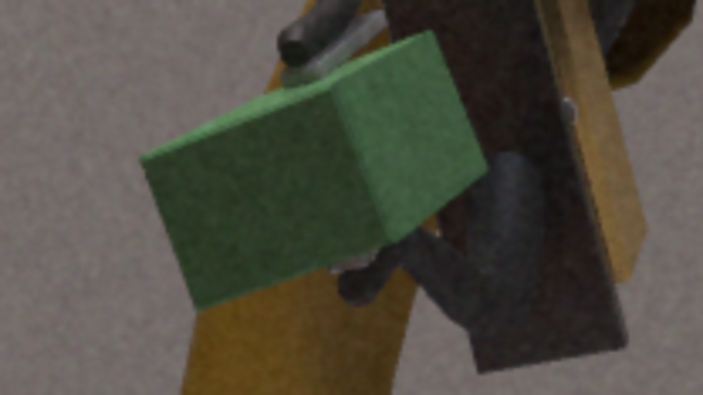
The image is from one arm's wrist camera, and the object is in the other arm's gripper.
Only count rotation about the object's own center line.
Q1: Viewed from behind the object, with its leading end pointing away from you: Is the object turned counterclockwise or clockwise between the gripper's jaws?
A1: Clockwise
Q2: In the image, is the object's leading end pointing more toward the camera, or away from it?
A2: Toward
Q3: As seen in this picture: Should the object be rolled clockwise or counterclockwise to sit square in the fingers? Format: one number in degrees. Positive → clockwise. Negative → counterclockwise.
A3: +9
